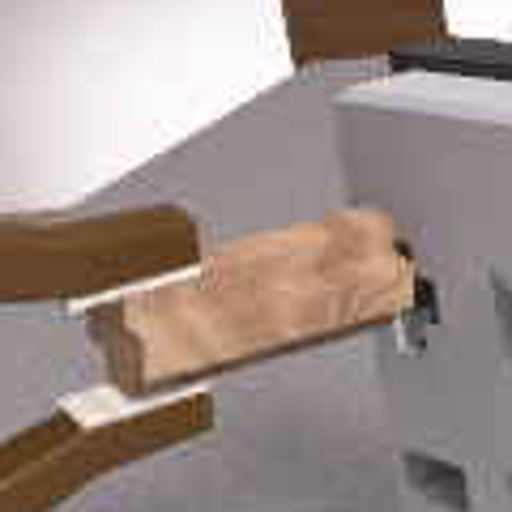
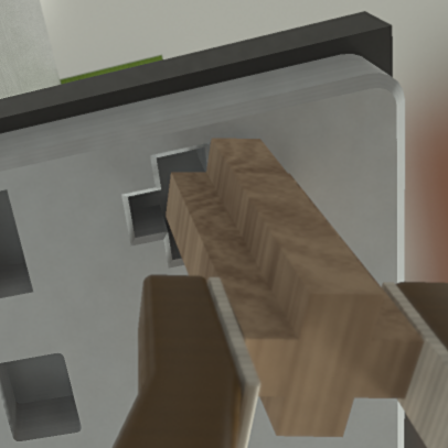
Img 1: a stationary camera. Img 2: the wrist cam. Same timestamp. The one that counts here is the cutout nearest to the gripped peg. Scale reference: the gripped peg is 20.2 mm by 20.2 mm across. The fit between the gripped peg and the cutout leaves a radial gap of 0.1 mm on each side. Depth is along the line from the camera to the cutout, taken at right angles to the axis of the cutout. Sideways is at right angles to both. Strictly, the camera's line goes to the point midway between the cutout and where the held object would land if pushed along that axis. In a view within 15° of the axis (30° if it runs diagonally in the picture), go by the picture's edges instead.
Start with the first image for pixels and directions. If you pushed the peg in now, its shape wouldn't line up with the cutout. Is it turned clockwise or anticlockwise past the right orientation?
It's turned clockwise past it.
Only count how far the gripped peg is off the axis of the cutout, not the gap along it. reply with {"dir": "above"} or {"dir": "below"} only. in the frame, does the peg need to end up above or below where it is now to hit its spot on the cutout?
{"dir": "below"}
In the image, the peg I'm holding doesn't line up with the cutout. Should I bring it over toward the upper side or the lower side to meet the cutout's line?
lower
